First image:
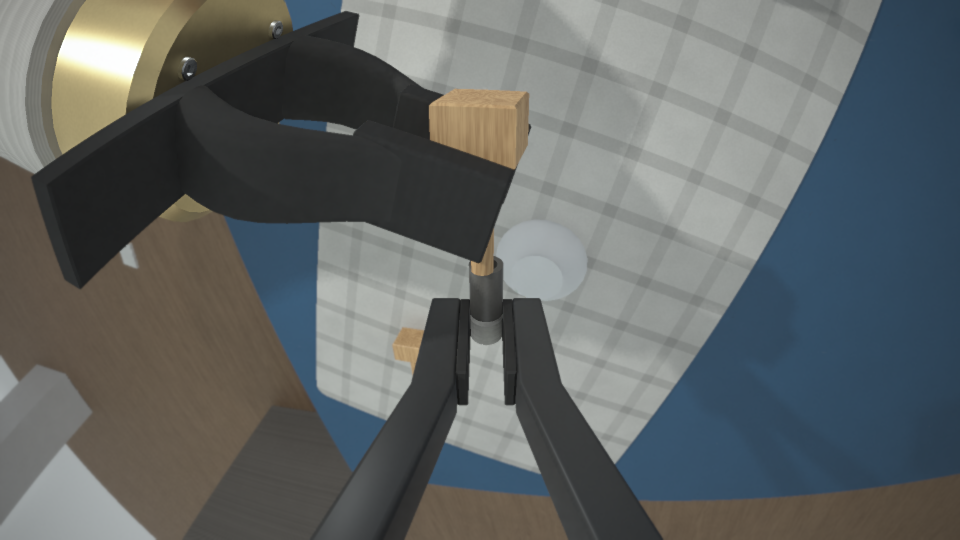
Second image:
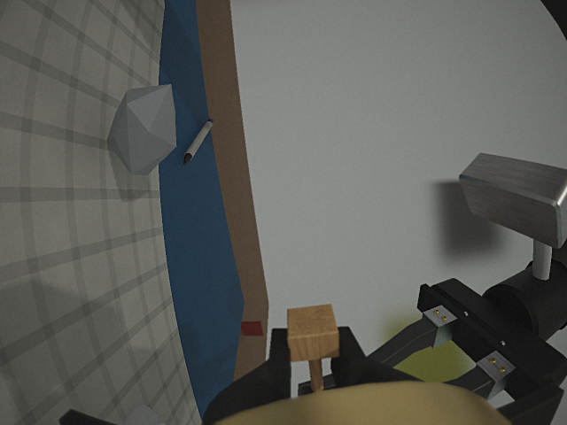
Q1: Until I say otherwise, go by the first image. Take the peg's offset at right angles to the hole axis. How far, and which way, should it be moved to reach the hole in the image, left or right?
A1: 1 mm right

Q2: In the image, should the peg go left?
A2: No

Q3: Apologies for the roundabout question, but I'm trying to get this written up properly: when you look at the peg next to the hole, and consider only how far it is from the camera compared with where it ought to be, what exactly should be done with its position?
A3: Move it farther from the camera

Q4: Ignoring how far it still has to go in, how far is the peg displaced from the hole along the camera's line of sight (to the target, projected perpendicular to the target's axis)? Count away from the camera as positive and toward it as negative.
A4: -4 mm

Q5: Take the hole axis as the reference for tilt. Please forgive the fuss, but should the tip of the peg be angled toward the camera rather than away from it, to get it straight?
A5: No

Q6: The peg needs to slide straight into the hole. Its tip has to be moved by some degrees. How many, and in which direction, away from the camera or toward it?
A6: 4 degrees, away from the camera.
